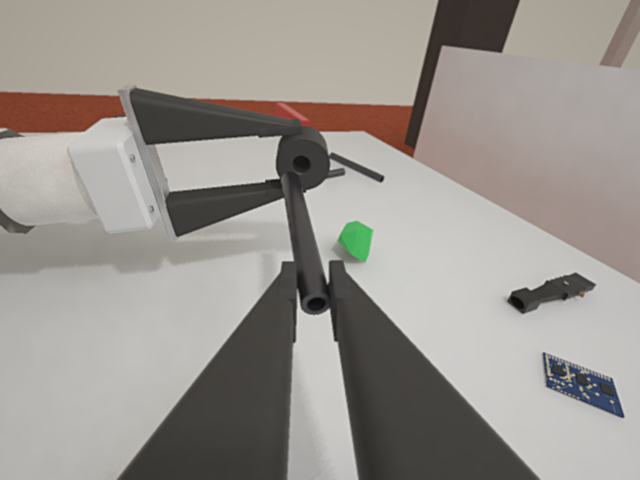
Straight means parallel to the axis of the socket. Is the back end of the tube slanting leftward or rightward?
It slants rightward.
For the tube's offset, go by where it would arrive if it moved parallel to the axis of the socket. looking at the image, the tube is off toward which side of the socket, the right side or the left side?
the left side
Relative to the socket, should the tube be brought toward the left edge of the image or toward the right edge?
It should be brought toward the right edge.
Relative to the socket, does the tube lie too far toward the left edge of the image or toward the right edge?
It lies too far toward the left edge.
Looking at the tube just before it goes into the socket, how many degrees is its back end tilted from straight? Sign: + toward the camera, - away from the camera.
+2°
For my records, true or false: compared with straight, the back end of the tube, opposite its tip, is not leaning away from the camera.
True
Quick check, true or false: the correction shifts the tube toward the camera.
True
